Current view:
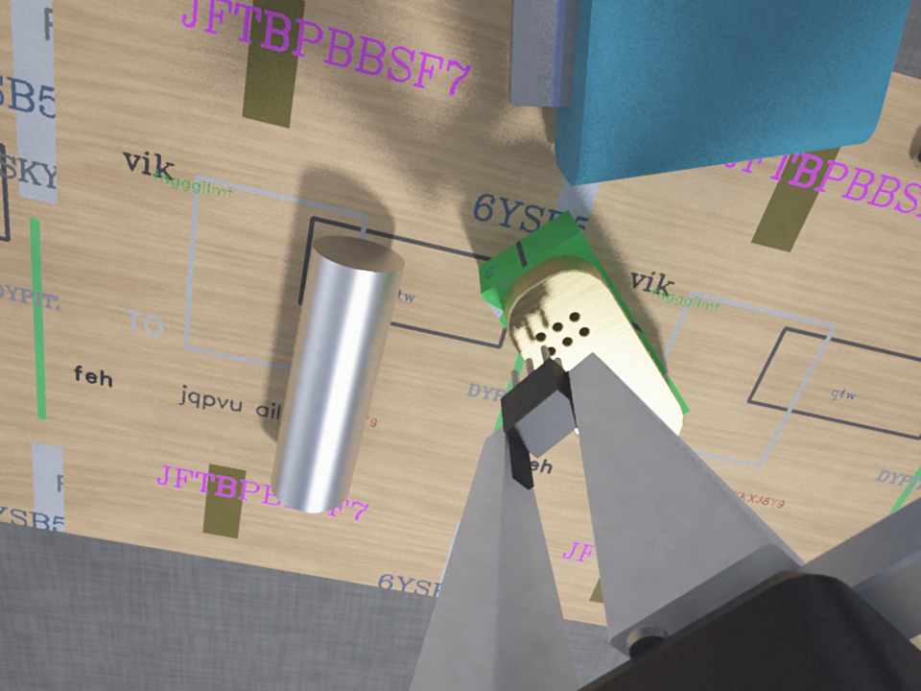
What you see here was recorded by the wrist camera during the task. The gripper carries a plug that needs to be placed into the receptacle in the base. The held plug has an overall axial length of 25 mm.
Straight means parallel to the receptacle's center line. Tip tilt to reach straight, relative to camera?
4° away from the camera.

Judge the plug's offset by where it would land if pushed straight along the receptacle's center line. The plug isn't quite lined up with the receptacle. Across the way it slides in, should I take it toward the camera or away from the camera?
toward

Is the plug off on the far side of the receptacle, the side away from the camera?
Yes

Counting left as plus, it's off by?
9 mm

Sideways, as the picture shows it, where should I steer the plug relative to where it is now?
Further right

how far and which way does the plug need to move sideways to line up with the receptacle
9 mm right

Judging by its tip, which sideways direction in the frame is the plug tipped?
Right

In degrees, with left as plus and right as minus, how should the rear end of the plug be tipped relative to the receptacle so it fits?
-2°

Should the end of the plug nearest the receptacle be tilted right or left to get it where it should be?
left

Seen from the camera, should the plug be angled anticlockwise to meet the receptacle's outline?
No

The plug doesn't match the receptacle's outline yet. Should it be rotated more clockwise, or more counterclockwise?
It should be rotated more clockwise.

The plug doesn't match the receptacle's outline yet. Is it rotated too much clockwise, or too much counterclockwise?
It's rotated too much counterclockwise.
